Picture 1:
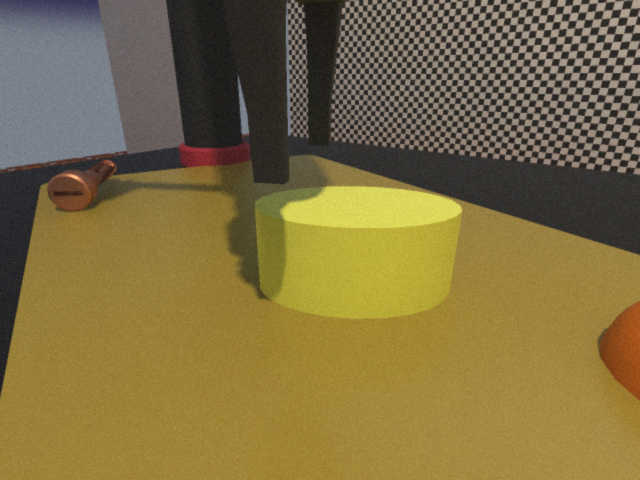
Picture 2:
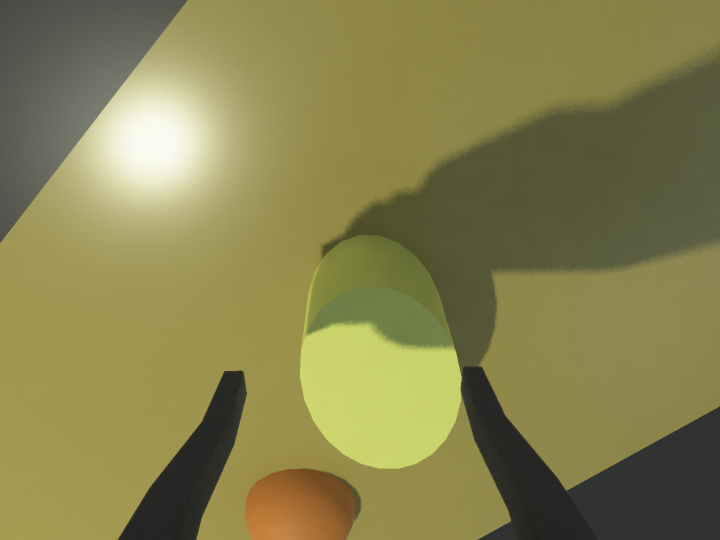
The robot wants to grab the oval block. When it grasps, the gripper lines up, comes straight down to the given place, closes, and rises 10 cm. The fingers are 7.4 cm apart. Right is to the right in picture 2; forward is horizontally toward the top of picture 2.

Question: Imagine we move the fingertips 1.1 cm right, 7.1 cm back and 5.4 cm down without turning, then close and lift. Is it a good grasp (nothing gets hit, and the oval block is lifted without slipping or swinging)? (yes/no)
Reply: no
